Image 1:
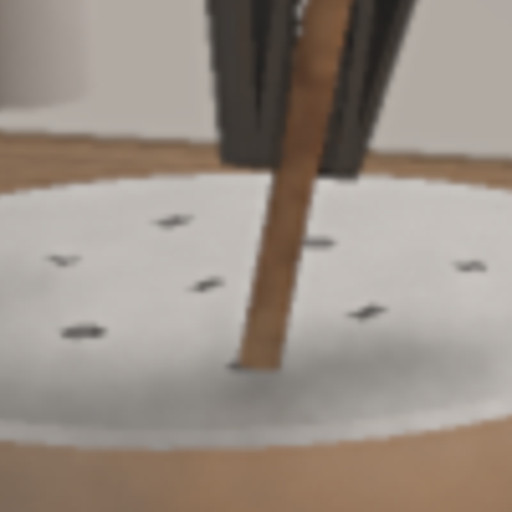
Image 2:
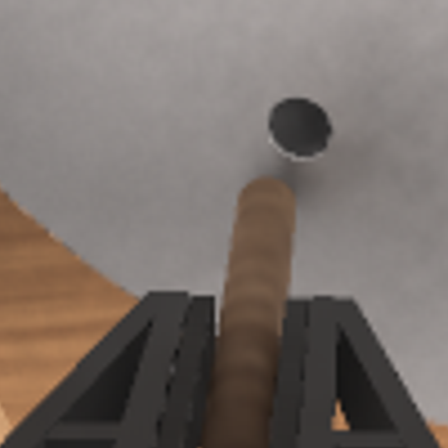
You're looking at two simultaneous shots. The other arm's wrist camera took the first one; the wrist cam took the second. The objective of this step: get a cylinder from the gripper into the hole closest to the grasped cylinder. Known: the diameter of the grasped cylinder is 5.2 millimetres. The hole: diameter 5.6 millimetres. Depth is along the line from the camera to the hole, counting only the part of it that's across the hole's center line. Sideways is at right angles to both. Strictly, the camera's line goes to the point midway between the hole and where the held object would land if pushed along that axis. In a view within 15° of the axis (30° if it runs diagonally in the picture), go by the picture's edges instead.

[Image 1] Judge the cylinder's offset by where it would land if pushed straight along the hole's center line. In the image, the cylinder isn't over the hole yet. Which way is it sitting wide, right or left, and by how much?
Right, 1.0 mm
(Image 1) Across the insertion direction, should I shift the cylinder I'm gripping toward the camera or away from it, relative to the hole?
I should shift it away from the camera.
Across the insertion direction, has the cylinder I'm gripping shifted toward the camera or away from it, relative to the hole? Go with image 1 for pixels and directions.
It has shifted toward the camera.
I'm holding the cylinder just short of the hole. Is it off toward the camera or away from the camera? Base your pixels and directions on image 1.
It's off toward the camera.
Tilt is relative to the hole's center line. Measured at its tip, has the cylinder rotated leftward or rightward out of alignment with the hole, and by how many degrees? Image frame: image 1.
Leftward, 12°
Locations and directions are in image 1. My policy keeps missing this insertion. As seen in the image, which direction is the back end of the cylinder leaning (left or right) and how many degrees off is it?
Right, 12 degrees
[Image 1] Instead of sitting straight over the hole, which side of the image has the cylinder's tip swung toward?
Left
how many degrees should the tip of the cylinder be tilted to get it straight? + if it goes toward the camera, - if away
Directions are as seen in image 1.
-7°
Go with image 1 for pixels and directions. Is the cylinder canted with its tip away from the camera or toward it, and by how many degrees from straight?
Tip toward the camera, 7°
